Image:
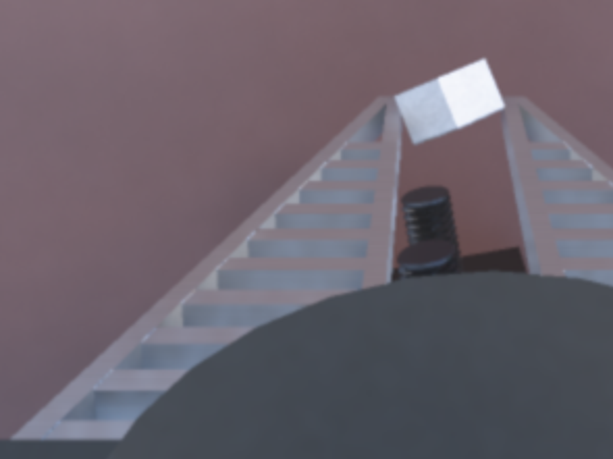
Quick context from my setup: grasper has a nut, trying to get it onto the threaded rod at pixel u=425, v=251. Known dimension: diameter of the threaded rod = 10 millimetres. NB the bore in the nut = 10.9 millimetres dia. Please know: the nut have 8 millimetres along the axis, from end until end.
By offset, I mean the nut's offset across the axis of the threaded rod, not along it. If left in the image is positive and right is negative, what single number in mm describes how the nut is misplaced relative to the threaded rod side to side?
-9.4 mm
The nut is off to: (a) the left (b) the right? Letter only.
b
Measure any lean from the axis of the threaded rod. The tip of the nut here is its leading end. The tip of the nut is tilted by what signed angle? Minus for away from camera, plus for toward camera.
+12°
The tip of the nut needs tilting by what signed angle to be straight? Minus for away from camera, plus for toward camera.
-12°
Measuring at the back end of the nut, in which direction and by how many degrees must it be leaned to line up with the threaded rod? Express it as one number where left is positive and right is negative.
-12°
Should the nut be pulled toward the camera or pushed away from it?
pulled
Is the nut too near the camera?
No
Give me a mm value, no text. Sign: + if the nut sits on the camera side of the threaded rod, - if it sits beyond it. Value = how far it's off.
-7.0
